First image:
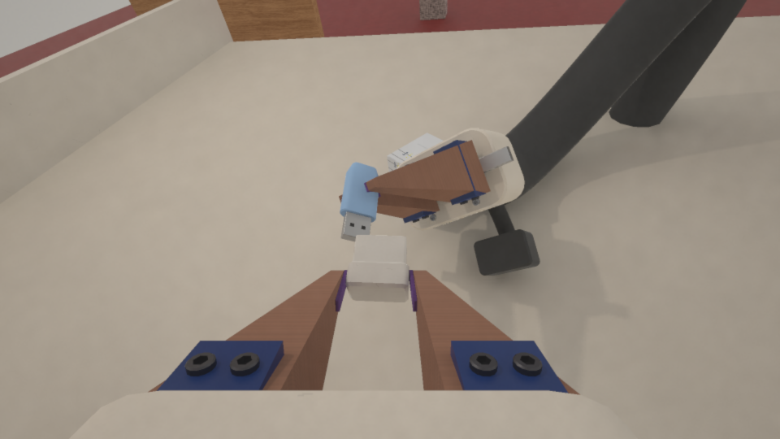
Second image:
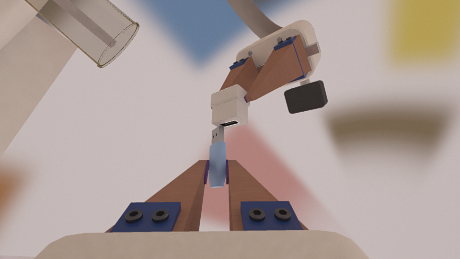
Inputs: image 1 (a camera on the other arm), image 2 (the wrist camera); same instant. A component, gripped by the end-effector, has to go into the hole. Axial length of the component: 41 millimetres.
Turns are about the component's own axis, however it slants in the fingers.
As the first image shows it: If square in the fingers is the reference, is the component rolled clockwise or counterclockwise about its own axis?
Counterclockwise
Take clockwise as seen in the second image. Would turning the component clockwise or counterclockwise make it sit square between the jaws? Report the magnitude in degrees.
Counterclockwise, 27 deg
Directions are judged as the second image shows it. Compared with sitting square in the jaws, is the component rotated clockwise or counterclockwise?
Clockwise
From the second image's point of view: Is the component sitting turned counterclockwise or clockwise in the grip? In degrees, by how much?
Clockwise, 27 deg
